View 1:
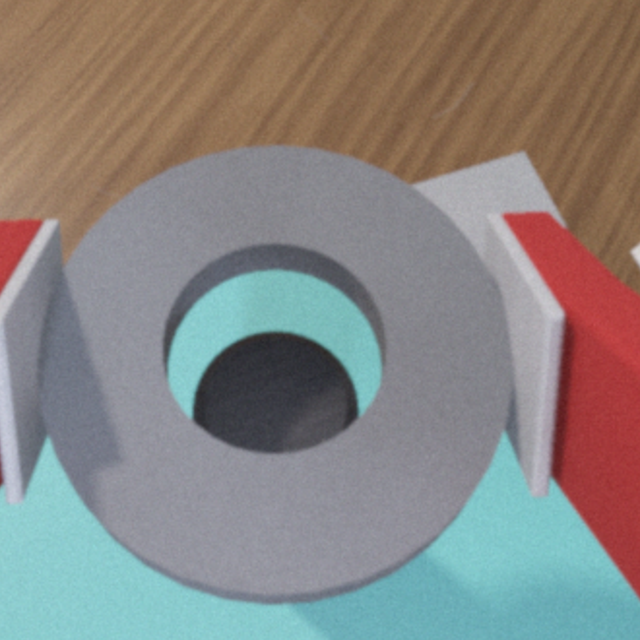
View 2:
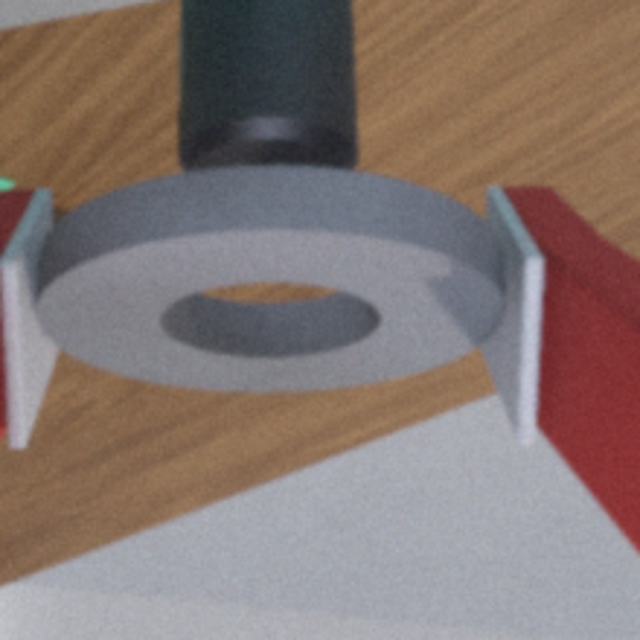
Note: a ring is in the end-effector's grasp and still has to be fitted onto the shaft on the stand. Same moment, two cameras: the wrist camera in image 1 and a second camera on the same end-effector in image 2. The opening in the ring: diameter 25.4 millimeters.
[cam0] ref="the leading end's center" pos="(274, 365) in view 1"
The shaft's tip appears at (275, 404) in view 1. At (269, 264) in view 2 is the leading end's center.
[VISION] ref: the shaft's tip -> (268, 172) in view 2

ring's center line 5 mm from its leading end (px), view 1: (274, 350)
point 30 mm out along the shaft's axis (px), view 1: (273, 308)
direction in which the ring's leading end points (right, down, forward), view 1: [0.02, 0.51, 0.86]
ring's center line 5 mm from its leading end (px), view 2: (270, 304)
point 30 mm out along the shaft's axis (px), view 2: (270, 416)
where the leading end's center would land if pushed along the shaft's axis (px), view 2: (268, 176)
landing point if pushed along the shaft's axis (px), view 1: (275, 397)
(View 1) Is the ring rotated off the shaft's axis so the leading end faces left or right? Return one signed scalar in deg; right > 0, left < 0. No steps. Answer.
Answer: 0
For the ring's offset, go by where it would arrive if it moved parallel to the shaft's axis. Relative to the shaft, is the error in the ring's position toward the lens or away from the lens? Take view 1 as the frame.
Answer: Away from the lens
